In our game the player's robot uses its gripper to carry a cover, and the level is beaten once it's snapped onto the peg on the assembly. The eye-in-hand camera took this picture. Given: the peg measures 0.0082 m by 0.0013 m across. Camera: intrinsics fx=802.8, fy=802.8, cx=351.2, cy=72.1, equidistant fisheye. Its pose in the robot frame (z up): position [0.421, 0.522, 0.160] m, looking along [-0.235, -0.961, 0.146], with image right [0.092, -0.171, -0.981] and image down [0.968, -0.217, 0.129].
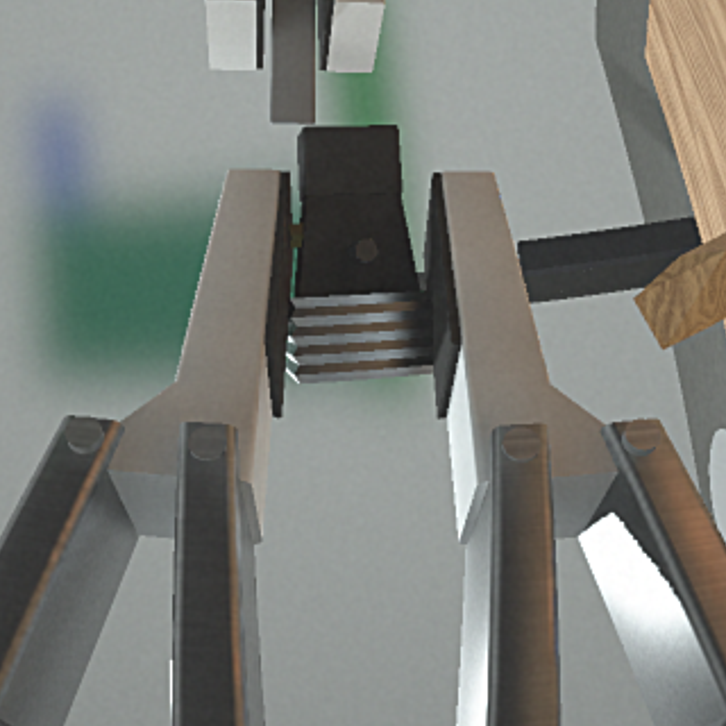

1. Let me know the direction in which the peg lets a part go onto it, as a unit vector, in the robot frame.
[-1.00, -0.07, -0.07]

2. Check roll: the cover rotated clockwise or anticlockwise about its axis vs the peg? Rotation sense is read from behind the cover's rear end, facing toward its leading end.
Clockwise

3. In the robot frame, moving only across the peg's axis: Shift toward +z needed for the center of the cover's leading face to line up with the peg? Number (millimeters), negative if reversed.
11.3

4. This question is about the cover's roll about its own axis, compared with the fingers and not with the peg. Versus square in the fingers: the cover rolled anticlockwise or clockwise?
Clockwise

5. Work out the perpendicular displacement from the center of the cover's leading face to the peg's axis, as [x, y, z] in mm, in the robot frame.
[-0.3, -6.9, 11.3]

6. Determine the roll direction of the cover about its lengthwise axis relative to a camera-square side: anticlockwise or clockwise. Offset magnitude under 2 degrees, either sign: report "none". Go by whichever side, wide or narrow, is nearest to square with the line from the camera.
Clockwise

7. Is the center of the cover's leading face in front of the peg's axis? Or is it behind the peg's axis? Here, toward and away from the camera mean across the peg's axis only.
In front

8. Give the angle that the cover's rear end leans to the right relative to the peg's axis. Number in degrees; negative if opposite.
2

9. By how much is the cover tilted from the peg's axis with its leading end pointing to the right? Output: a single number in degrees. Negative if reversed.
-2
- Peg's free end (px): (292, 124)
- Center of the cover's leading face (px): (346, 131)
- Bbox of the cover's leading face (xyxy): [296, 124, 399, 137]
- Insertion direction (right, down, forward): [-0.01, -0.96, 0.29]
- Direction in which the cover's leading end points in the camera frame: [-0.05, -0.96, 0.27]
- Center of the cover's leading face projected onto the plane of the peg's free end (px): (346, 112)
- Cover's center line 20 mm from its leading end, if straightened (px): (347, 248)
